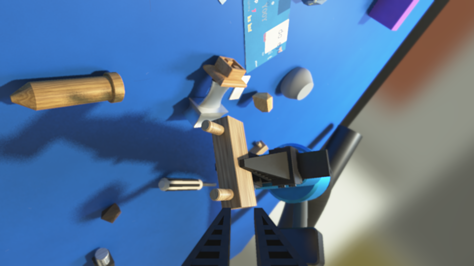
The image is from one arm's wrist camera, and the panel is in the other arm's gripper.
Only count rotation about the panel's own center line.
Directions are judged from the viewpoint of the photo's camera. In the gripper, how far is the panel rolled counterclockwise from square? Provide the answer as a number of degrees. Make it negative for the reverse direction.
5
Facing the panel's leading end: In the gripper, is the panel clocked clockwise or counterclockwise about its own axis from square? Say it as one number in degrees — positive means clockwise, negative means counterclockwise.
-5
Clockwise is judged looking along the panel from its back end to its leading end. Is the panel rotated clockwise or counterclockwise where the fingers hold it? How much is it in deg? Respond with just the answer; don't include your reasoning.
Clockwise, 5 degrees
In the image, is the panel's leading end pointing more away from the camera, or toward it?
Toward
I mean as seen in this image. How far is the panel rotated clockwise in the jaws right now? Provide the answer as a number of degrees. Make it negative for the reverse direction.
-5
